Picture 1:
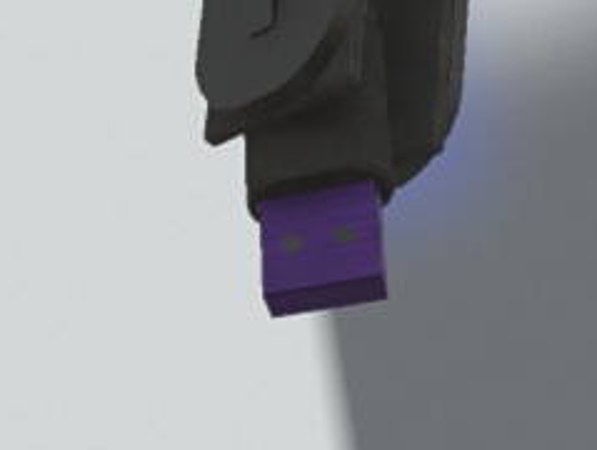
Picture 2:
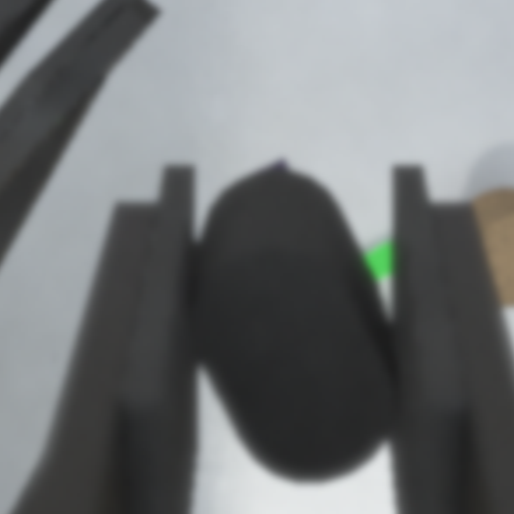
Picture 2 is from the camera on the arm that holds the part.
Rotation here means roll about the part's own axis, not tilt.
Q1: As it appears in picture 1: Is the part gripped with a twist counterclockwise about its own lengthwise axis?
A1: no

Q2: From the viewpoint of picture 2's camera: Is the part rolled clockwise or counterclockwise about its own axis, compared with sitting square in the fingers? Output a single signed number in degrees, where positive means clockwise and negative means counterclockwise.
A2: -26
